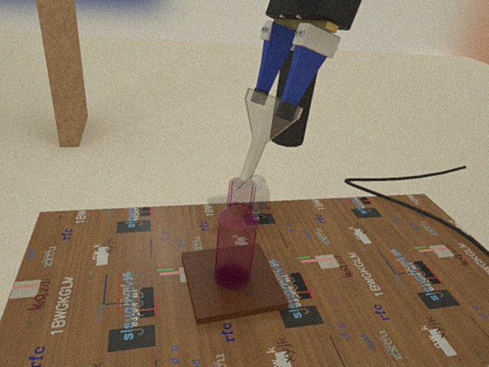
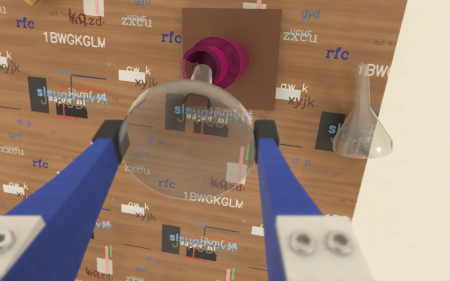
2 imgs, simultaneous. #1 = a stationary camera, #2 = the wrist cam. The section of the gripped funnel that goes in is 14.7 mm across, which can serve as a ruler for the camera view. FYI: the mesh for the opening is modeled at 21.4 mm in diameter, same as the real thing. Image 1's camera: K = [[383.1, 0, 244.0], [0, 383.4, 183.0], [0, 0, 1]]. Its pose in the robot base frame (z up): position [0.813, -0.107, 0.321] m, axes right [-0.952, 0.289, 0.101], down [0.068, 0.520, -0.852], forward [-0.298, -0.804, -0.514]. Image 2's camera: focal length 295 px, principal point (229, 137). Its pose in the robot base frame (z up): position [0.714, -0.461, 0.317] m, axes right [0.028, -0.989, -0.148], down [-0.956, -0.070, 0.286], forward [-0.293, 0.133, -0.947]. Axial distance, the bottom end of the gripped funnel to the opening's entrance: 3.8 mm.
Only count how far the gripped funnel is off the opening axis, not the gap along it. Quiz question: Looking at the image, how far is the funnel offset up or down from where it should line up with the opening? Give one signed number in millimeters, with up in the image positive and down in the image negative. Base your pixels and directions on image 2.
-2.9 mm
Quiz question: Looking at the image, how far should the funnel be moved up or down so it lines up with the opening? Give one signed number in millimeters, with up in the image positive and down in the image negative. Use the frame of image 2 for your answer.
+2.9 mm
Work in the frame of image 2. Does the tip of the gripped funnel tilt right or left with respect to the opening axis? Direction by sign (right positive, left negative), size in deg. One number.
-8
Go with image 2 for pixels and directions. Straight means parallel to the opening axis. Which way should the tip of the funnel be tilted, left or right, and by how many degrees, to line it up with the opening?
Right, 8 degrees
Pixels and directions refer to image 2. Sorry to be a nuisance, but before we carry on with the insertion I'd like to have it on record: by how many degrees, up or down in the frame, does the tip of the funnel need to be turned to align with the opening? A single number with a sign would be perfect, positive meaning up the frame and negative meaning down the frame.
-18°
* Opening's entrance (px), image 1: (242, 183)
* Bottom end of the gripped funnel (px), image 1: (245, 179)
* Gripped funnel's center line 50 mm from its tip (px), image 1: (262, 132)
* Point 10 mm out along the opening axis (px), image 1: (243, 175)
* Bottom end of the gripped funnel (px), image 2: (202, 72)
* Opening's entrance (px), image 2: (200, 67)
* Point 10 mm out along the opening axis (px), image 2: (196, 68)
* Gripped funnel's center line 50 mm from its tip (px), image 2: (195, 111)
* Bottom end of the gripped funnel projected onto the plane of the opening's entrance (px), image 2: (204, 72)
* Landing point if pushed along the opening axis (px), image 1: (244, 182)
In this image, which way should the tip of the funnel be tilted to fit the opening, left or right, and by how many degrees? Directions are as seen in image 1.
Right, 13 degrees
